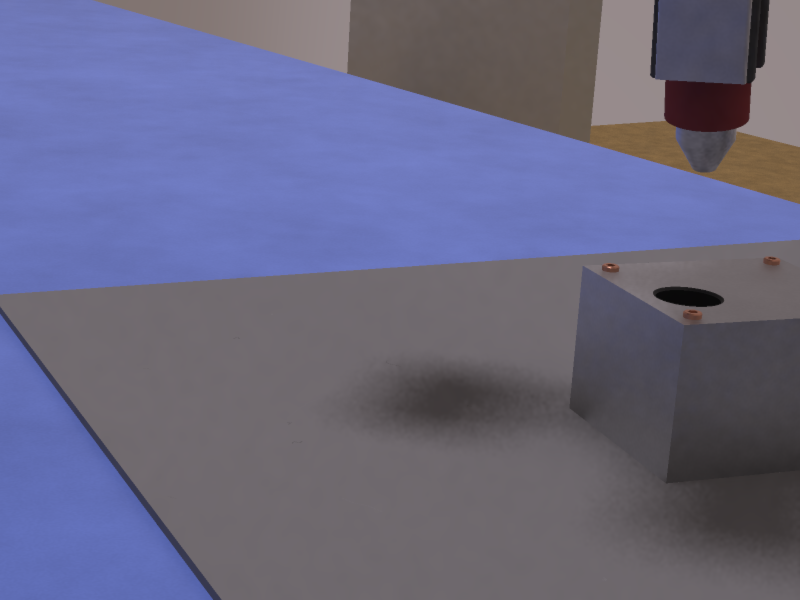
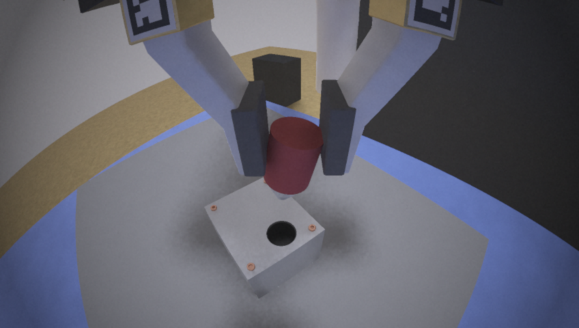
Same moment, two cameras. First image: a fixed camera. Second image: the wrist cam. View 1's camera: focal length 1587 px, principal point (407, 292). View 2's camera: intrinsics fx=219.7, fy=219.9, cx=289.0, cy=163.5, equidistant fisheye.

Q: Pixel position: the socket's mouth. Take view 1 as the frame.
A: (688, 296)
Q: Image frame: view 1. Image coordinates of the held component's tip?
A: (704, 168)
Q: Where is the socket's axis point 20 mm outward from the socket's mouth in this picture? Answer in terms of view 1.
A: (697, 220)
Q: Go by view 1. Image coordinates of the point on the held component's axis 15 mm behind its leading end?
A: (706, 111)
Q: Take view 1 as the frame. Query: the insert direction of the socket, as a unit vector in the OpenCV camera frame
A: [-0.06, 0.96, 0.28]
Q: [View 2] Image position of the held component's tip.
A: (281, 195)
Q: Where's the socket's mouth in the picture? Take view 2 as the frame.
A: (281, 233)
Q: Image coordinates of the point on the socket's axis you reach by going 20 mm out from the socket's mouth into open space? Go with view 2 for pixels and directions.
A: (279, 213)
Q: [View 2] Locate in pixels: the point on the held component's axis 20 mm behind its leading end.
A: (289, 165)
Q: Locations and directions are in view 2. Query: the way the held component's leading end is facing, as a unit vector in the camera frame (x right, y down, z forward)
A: [-0.18, 0.72, 0.67]
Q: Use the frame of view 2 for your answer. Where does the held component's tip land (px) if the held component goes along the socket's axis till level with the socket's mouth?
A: (284, 232)
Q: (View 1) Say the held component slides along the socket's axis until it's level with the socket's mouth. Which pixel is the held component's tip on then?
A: (689, 298)
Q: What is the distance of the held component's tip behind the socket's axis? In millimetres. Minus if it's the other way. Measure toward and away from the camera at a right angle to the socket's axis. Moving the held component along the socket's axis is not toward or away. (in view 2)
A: +0.3
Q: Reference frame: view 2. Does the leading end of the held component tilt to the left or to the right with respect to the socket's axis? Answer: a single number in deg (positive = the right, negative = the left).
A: -11
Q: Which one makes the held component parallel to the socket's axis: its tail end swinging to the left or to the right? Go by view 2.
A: left
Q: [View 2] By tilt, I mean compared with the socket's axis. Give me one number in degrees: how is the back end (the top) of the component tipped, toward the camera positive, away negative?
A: +4°
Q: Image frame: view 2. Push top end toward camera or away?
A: away
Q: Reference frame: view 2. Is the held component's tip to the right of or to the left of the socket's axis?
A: right
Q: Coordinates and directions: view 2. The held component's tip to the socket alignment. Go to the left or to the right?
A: left
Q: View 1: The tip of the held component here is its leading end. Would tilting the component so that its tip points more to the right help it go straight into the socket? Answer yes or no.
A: no
